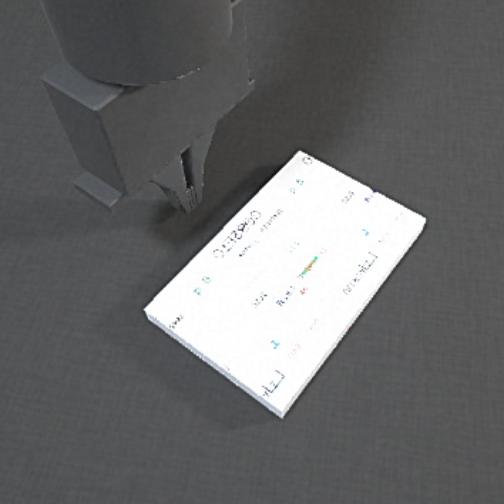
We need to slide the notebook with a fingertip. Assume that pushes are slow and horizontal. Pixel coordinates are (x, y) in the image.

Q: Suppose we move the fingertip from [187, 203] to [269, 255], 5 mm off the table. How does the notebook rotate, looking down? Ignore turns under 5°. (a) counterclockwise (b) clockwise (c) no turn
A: c
